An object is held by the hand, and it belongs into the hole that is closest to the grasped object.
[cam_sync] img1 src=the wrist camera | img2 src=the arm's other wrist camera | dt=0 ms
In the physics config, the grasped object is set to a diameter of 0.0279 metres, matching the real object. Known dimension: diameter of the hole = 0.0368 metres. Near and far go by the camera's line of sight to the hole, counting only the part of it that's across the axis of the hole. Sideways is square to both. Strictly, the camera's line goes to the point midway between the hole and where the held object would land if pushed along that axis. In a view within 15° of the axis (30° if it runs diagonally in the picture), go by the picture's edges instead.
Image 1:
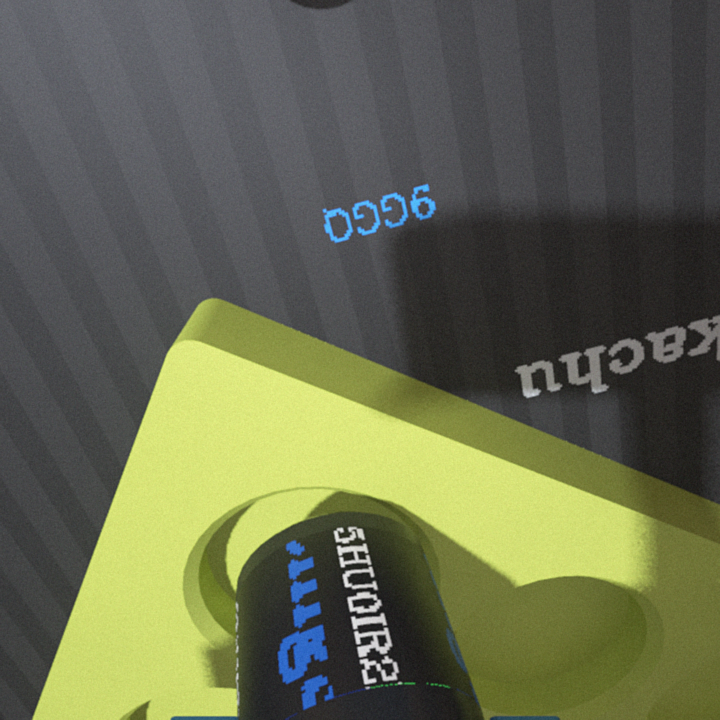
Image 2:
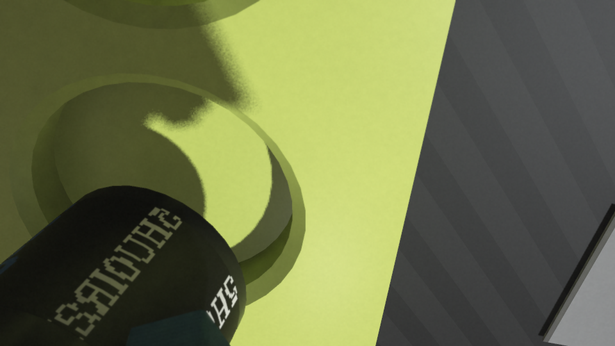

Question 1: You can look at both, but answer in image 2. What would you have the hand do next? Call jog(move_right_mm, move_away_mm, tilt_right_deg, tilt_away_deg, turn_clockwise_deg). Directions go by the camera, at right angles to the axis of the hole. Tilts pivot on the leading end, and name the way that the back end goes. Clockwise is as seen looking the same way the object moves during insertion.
jog(-3.2, -6.9, 11, -1, 0)
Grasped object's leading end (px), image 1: (331, 568)
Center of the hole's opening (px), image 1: (313, 590)
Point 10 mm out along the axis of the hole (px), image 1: (312, 646)
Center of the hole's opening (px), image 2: (157, 212)
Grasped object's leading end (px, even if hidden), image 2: (158, 265)
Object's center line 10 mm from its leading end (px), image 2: (119, 313)
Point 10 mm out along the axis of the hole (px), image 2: (132, 261)
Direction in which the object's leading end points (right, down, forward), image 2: [0.26, -0.46, 0.85]
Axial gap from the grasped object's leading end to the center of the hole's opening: 2.4 mm
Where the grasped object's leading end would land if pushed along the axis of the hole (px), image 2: (163, 254)
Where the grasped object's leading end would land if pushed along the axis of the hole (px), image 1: (331, 556)
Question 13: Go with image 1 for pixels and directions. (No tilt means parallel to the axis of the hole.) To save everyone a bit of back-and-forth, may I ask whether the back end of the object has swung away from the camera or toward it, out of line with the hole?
Away
